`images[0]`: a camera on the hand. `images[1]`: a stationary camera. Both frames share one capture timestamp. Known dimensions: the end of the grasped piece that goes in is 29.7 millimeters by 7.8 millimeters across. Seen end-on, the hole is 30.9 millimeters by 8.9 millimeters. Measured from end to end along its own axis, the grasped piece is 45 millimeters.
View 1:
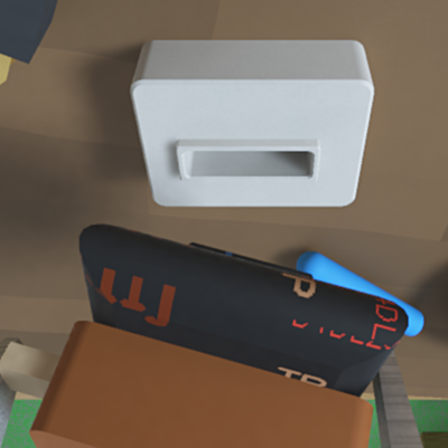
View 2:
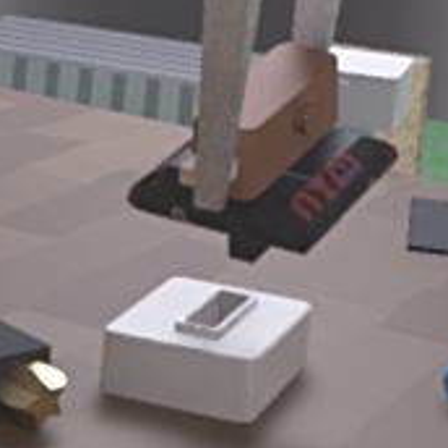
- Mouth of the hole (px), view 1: (248, 165)
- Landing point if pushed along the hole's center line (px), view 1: (250, 195)
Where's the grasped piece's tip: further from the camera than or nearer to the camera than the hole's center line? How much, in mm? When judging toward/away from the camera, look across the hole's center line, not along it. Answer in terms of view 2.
2.9 mm nearer
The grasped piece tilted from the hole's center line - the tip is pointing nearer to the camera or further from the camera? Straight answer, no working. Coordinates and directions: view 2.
Further
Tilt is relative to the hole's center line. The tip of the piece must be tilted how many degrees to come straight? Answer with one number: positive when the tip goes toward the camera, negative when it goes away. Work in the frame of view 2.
+12°
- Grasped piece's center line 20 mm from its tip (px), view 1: (226, 350)
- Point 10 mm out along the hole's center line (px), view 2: (221, 271)
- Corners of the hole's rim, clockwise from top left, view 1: (183, 152), (313, 152), (310, 177), (186, 177)
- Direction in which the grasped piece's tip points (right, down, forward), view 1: [0.22, -0.66, 0.72]
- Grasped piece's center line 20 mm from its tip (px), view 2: (266, 169)
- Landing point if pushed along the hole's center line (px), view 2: (257, 315)
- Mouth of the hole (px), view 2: (217, 308)
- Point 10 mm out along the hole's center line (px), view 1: (247, 197)
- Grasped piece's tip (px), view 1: (249, 266)
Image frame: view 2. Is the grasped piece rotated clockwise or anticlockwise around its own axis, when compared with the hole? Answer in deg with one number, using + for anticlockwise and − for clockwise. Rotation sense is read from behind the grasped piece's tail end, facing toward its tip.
-7
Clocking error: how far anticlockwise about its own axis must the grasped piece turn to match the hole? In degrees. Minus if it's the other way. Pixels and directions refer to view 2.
7
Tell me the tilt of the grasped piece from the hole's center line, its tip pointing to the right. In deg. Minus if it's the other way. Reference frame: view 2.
3
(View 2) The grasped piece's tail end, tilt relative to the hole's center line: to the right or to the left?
Left
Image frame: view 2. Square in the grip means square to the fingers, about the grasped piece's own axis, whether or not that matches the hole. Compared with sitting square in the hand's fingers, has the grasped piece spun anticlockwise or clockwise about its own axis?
Clockwise
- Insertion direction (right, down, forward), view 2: [-0.09, 0.99, 0.06]
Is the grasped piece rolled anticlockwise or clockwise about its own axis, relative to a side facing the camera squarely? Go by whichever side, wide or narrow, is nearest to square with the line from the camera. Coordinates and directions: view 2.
Clockwise
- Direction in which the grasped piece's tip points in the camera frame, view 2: [-0.02, 0.96, 0.26]
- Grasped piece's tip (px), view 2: (264, 238)
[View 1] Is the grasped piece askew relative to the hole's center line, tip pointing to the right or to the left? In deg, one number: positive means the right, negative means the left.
13
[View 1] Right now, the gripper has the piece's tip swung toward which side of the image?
Right
